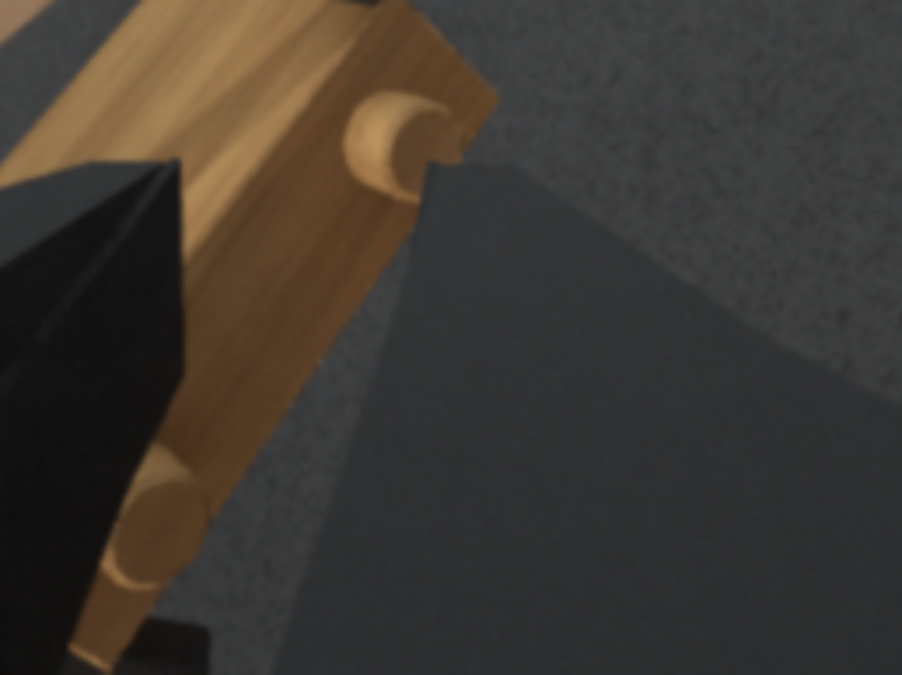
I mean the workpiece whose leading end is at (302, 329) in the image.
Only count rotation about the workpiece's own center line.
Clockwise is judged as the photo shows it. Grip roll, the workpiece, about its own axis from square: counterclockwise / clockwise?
Clockwise

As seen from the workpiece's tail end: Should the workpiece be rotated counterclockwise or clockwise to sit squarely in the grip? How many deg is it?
Clockwise, 27°
